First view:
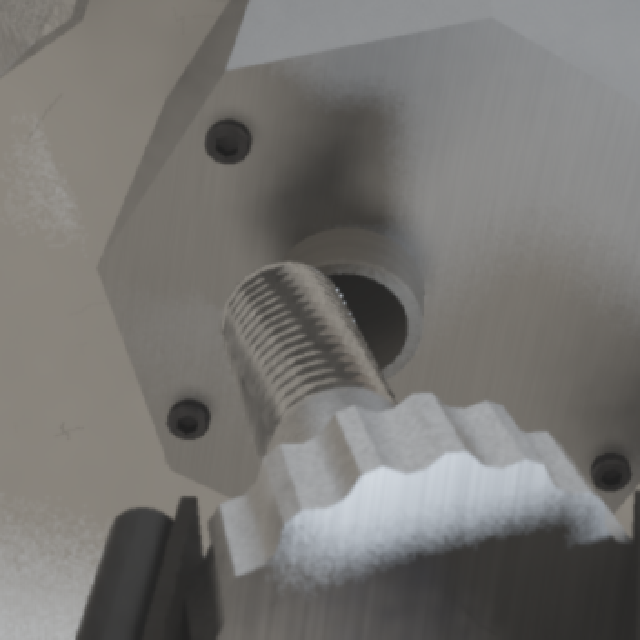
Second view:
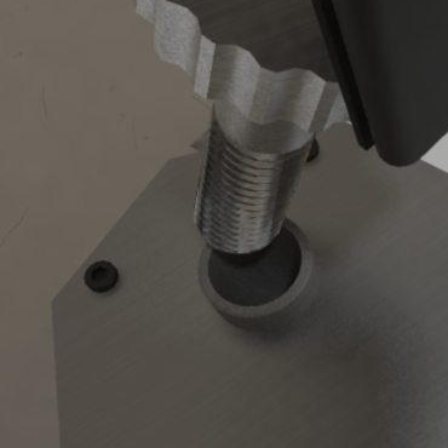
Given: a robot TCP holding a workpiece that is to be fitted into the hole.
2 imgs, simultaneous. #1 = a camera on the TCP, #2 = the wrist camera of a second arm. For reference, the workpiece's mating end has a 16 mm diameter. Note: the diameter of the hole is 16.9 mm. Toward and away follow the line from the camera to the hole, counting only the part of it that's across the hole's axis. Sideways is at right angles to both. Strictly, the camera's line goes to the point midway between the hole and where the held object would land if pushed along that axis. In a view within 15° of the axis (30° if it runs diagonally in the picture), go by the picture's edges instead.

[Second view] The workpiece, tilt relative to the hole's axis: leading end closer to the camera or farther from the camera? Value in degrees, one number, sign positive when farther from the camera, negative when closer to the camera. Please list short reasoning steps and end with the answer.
Leading end at (238, 216)
50 mm back along its center line: (278, 70)
If it were straight, that would be at (146, 53)
The difference has a component of 59.0 px closer to the camera
At about 5.97 px/mm, that's 59.0 / 5.97 = 9.9 mm
Its tail end leans asin(9.9 / 50) = 11° that way, so its leading end points farther from the camera
So: 11
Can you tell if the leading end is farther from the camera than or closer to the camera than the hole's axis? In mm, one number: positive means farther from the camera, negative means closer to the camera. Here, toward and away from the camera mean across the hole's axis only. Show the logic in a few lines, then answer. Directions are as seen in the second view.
The second view: leading end at (238, 216), hole at (254, 262)
The first view: leading end at (281, 317), hole at (344, 327)
Let g be the gap along the axis, d the offset away from the second view's camera, and s the offset to the right in the second view
s ≈ 1.5 mm
In the second view it looks 8.8 mm out along the axis: 0.46 g + 0.89 d - 0.01 s = 8.8
In the first view it looks -0.6 mm out along the axis: 0.59 g - 0.11 d - 0.8 s = -0.6
Solving: g = 2.6 mm, d = 8.6 mm
So: 8.6
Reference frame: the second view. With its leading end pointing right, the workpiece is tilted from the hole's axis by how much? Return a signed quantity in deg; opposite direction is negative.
-17
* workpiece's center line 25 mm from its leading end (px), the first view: (314, 398)
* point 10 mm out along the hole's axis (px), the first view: (338, 375)
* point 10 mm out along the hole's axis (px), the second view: (241, 239)
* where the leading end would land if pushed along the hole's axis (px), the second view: (241, 222)
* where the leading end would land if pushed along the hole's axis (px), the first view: (283, 305)
